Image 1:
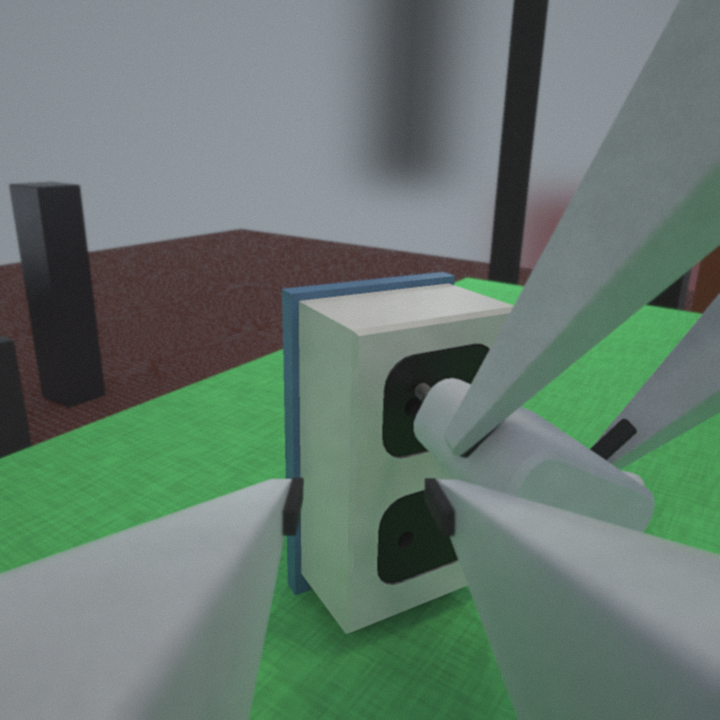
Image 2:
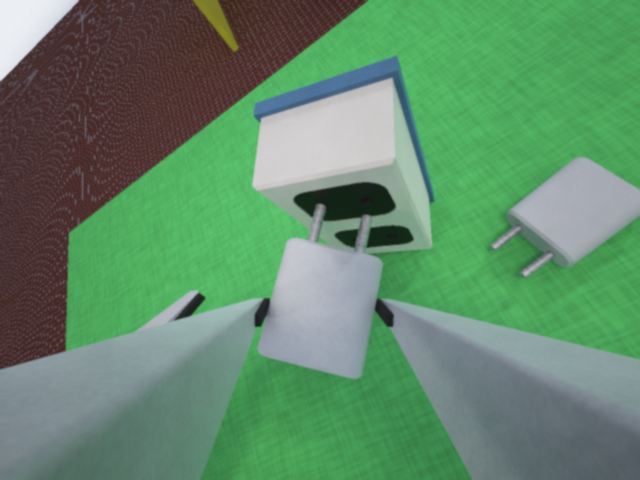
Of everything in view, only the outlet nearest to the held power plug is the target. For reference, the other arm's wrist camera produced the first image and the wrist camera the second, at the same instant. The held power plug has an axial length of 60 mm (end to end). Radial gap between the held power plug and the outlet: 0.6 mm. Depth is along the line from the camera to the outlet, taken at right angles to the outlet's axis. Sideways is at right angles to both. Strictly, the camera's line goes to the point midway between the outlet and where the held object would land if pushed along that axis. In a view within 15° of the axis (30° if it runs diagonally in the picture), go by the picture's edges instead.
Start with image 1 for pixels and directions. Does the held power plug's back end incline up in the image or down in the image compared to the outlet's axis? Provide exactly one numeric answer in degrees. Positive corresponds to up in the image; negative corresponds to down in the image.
-5
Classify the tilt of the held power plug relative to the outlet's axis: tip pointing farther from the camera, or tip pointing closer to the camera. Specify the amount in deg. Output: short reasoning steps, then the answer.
If it were straight, the held power plug would be seen about 44° from end-on
It's seen about 35° from end-on
Its back end leans 44 - 35 = 9° closer to the camera, so its tip points farther from the camera
Answer: 9° farther
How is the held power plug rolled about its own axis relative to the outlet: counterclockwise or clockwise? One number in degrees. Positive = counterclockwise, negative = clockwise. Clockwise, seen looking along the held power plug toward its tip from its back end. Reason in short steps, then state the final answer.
Across its tip, its midline runs from x=444, y=407 to x=451, y=394
Matched to the outlet, that would run from x=447, y=408 to x=448, y=394
So it's rolled about 27° clockwise
Answer: -27
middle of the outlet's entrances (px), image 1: x=440, y=400
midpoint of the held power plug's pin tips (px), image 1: x=448, y=401
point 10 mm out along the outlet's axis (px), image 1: x=462, y=413
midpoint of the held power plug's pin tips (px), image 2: x=344, y=210
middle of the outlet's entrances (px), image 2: x=344, y=204
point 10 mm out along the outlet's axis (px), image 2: x=344, y=227
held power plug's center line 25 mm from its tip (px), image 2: x=330, y=269
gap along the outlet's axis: 3.1 mm
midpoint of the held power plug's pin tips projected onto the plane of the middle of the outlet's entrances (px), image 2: x=344, y=203
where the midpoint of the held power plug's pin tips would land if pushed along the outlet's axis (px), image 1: x=441, y=397
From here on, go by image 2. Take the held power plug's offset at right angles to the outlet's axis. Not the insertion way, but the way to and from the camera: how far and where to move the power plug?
1.0 mm farther from the camera
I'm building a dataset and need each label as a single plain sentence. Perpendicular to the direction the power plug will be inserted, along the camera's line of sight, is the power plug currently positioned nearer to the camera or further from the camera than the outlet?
It is positioned nearer to the camera.
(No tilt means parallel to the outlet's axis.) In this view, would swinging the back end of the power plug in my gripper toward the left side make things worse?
Yes
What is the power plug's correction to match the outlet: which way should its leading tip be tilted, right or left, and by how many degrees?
Left, 11 degrees
